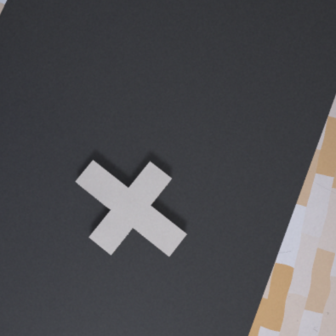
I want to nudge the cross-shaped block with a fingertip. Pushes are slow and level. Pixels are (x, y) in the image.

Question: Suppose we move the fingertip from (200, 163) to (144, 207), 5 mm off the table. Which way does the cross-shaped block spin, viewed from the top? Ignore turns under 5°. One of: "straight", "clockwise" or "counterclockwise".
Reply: straight
